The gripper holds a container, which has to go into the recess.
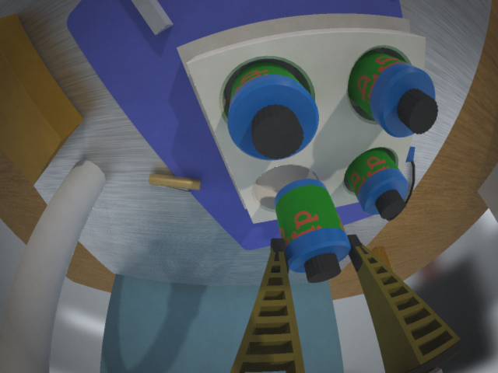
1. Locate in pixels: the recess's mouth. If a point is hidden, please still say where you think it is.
(286, 191)
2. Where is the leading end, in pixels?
(300, 197)
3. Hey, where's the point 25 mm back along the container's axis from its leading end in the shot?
(308, 221)
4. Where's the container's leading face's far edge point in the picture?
(303, 211)
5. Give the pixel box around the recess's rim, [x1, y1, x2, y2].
[254, 166, 317, 211]
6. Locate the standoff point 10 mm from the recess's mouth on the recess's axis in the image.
(288, 200)
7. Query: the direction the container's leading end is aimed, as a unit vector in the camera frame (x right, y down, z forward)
[-0.09, -0.71, 0.69]
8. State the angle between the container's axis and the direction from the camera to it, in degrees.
51.1 degrees
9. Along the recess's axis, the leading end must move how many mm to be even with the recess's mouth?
8.6 mm
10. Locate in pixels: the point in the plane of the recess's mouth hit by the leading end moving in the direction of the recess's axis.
(298, 190)
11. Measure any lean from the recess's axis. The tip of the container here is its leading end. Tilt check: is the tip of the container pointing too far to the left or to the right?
left
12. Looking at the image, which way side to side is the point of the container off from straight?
Left
